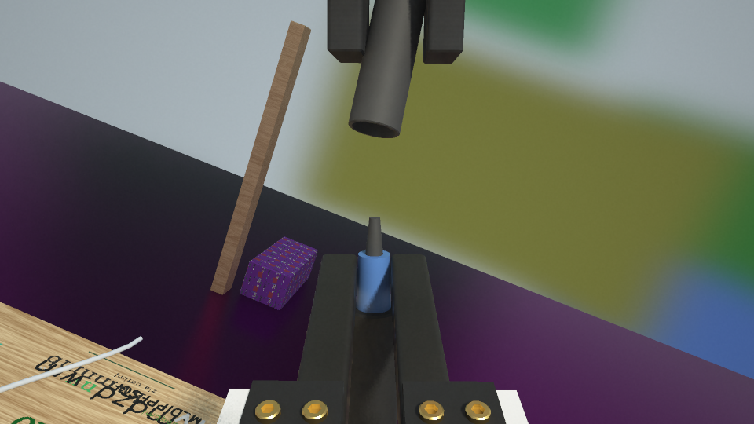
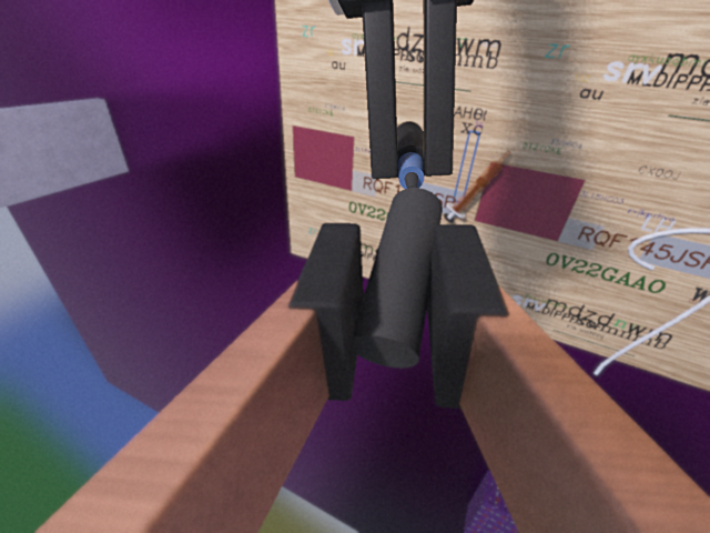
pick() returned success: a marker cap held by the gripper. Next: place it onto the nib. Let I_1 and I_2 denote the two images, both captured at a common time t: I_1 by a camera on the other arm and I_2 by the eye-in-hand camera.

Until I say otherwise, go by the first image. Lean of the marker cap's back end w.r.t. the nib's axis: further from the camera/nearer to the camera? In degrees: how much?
18° further
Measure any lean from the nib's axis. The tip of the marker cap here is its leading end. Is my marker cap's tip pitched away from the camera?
No.
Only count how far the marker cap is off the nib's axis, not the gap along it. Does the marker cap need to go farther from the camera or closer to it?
Farther from the camera, by 5 mm.
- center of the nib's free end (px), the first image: [374, 217]
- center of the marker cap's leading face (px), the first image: [373, 130]
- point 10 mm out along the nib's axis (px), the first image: [375, 183]
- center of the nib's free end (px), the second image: [412, 189]
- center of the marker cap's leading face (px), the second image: [416, 207]
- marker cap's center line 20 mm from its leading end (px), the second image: [404, 262]
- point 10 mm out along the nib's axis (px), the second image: [413, 201]
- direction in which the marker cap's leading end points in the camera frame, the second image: [0.25, -0.77, 0.59]
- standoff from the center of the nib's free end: 25 mm
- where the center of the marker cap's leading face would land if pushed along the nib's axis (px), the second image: [413, 176]
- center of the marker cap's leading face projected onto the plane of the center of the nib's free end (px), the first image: [372, 221]
